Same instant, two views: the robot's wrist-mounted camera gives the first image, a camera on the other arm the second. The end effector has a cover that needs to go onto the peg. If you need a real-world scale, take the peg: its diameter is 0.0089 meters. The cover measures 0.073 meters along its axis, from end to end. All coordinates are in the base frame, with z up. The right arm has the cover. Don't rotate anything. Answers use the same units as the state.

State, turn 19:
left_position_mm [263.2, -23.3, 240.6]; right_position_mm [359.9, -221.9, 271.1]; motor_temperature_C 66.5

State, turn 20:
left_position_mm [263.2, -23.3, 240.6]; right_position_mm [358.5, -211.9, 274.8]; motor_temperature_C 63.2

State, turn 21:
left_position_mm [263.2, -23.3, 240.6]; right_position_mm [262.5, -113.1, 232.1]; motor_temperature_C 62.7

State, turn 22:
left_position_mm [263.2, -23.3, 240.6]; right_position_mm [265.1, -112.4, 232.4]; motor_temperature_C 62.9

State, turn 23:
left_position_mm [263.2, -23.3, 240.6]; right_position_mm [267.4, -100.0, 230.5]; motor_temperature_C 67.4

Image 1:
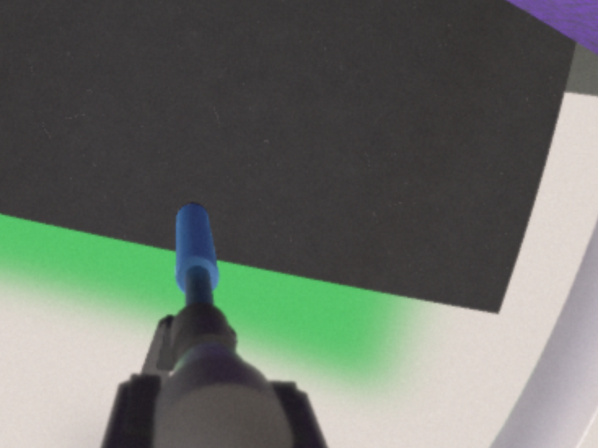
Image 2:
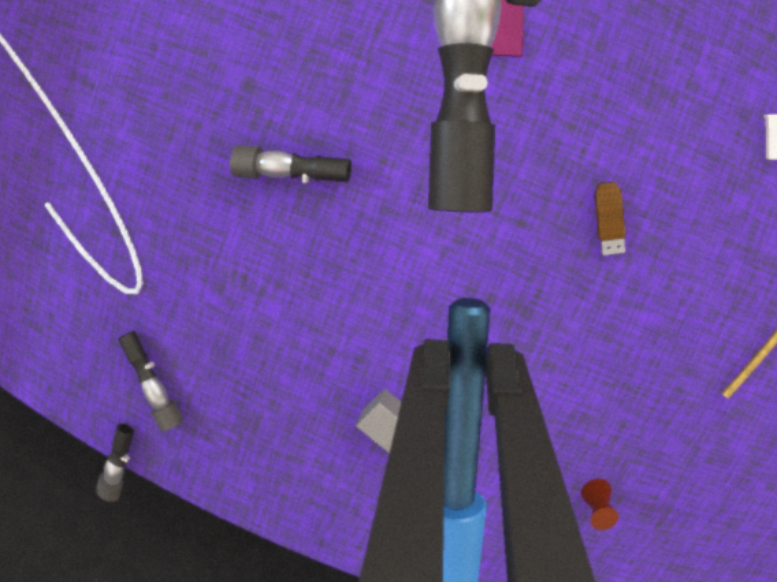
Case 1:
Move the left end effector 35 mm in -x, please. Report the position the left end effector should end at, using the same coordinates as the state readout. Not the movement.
[228.2, -23.3, 240.6]
